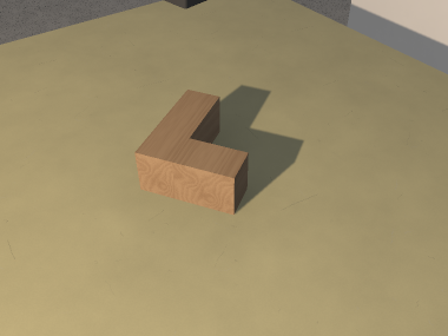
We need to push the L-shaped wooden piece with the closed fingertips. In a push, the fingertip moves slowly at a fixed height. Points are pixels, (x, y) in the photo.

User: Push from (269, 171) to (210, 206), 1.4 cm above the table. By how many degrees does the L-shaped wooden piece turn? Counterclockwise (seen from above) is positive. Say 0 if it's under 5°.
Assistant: -43
